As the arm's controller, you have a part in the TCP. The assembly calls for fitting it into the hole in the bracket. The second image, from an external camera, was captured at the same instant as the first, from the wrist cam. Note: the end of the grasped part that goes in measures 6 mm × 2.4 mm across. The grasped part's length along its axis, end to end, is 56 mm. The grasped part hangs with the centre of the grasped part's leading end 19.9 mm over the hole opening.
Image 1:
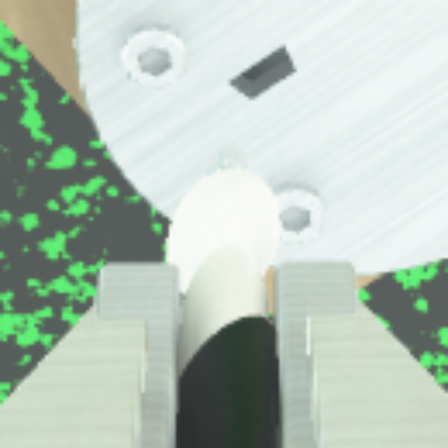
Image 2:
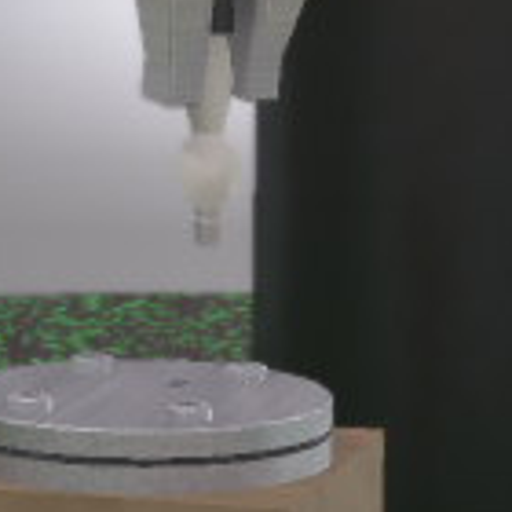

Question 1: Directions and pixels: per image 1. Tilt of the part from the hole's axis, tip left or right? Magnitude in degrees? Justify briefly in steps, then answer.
Tip at [224, 169]
30 mm back along its center line: [222, 384]
If it were straight, that would be at [222, 384]
The difference has a component of 0.0 px right
At about 13.68 px/mm, that's 0.0 / 13.68 = 0.0 mm
Its tail end leans asin(0.0 / 30) = 0° that way
=> 0 deg

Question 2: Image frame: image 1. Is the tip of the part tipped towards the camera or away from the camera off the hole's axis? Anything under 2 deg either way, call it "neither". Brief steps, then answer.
If it were straight, the part would be seen about 32° from end-on
It's seen about 32° from end-on
Its tail end leans 32 - 32 = 0°
=> neither

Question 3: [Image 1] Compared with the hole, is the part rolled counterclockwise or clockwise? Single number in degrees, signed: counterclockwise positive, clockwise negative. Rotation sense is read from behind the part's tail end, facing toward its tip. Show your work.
Across its tip, its midline runs from [211, 165] to [236, 174]
Matched to the hole, that would run from [215, 160] to [232, 179]
So it's rolled about 28° counterclockwise
=> 28

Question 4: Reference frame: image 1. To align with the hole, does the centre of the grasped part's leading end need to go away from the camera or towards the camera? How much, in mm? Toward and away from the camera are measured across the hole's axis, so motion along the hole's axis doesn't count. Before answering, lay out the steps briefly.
Image 1: tip at [224, 169], hole at [264, 74]
Image 2: tip at [205, 243], hole at [175, 383]
Let g be the gap along the axis, d the offset away from image 1's camera, and s the offset to the right in image 1
s ≈ -3.9 mm
In image 1 it looks 8.2 mm out along the axis: 0.48 g + 0.88 d + 0.02 s = 8.2
In image 2 it looks 19.8 mm out along the axis: 0.98 g + 0.14 d - 0.12 s = 19.8
Solving: g = 19.9 mm, d = -1.5 mm
=> away, 1.5 mm

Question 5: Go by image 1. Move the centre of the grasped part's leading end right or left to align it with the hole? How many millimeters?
right, 3.9 mm

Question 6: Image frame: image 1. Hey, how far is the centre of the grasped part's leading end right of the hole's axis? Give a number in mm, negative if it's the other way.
-3.9
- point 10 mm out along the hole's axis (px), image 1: [266, 126]
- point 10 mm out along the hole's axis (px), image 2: [176, 314]
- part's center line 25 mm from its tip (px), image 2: [207, 67]
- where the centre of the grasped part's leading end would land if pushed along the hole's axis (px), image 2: [203, 382]
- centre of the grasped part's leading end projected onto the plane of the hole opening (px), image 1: [224, 62]

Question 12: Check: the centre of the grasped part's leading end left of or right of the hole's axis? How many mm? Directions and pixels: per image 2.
right, 3.9 mm
